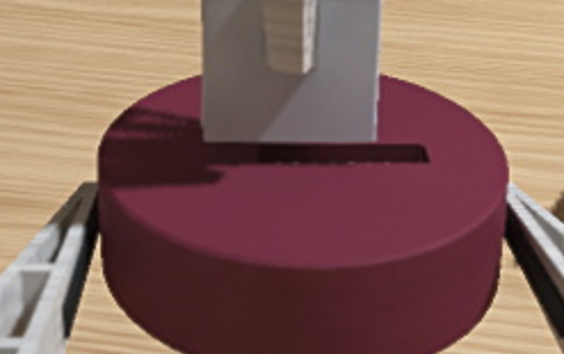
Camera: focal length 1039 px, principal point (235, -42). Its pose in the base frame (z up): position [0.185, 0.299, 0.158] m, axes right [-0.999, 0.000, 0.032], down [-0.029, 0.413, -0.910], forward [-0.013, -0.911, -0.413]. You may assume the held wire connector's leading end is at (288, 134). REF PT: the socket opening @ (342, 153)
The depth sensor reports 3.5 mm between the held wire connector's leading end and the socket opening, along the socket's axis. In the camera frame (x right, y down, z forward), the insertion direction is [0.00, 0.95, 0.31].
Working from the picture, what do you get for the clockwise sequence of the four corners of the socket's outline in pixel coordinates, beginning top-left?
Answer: (256, 144), (424, 144), (431, 163), (257, 163)

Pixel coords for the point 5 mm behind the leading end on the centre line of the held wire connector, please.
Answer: (289, 100)

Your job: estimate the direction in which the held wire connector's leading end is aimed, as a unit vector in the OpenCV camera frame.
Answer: [0.00, 0.95, 0.31]

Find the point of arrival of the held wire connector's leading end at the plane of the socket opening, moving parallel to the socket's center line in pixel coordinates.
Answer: (288, 157)

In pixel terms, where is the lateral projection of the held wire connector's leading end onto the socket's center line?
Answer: (343, 131)

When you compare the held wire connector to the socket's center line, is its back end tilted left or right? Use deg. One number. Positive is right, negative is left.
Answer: 0

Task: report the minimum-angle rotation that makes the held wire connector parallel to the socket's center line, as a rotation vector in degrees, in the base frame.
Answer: [0, 0, 0]

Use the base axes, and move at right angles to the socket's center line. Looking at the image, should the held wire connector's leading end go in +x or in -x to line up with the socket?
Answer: -x

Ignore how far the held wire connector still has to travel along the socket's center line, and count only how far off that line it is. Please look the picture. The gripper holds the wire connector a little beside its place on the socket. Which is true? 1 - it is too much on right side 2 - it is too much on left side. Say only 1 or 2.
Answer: 2

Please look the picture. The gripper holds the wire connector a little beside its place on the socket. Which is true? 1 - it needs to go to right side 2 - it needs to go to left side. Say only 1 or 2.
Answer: 1

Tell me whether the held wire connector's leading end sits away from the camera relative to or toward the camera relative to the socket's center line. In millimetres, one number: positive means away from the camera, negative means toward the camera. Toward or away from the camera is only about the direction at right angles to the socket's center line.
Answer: -1.7

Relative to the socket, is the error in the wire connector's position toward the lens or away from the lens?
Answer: Toward the lens

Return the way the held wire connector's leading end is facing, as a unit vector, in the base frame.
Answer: [-0.03, 0.11, -0.99]

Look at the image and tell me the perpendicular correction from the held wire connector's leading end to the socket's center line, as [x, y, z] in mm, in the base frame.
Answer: [-7.5, -1.0, 0.1]

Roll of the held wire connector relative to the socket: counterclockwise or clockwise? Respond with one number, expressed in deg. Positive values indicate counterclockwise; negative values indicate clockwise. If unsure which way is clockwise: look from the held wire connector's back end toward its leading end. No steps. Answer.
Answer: 0
